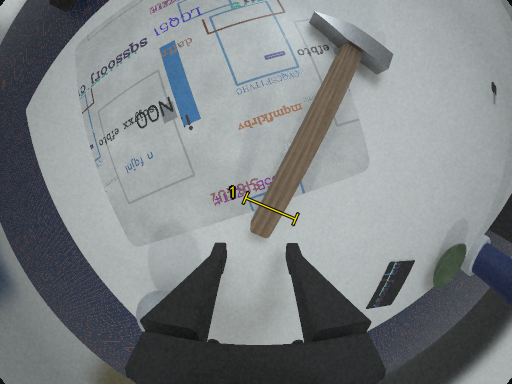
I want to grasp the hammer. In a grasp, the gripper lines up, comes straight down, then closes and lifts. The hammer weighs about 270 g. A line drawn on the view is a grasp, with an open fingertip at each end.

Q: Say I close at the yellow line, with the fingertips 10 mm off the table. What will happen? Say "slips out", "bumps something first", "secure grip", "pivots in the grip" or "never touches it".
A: pivots in the grip
